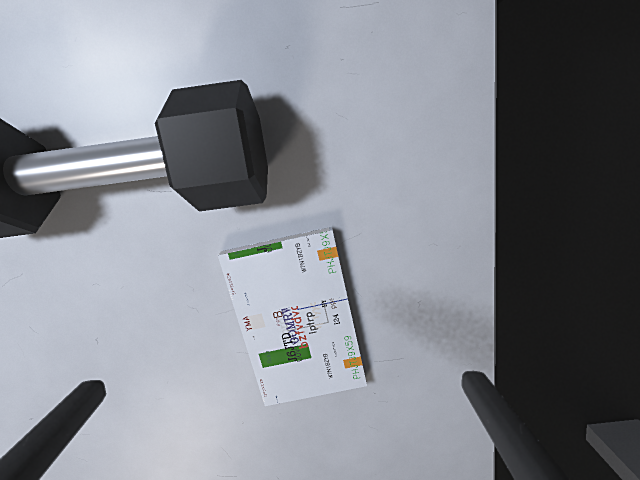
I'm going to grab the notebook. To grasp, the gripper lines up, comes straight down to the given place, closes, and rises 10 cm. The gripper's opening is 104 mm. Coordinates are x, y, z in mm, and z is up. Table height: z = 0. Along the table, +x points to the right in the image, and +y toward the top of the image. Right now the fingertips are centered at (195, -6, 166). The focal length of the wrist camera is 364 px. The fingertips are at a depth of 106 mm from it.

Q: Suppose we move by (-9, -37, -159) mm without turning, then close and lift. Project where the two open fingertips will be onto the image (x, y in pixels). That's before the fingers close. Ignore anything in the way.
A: (221, 291) and (361, 287)

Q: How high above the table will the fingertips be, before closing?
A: 7 mm

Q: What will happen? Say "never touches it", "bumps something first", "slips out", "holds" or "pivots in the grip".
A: holds
